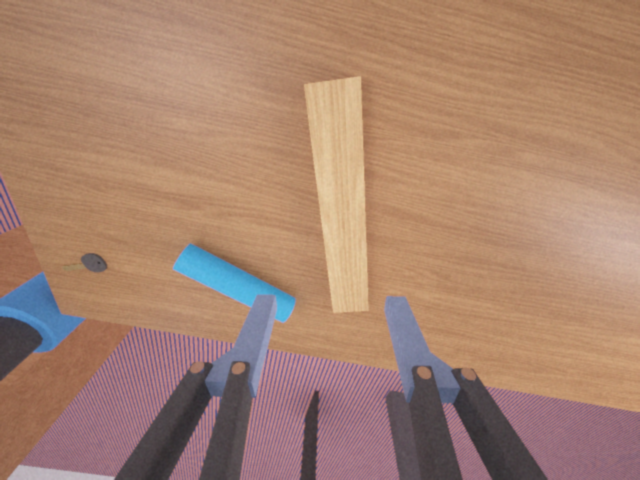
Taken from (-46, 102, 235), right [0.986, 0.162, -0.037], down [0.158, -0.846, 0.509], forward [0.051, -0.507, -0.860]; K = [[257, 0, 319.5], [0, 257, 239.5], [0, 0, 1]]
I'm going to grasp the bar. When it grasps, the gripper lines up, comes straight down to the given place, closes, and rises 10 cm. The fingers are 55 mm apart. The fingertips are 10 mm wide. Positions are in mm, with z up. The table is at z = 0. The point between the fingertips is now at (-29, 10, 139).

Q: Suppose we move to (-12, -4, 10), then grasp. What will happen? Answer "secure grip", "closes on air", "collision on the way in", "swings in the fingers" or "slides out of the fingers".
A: secure grip

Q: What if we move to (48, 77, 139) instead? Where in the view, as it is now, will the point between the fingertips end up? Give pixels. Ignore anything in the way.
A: (555, 207)

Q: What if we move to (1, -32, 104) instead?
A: (361, 317)

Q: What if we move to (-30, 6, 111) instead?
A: (327, 274)

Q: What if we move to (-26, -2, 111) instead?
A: (332, 286)

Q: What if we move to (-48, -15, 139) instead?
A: (288, 331)

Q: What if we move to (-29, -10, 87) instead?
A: (325, 271)

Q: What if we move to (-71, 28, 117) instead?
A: (260, 238)

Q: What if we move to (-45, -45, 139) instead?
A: (288, 364)
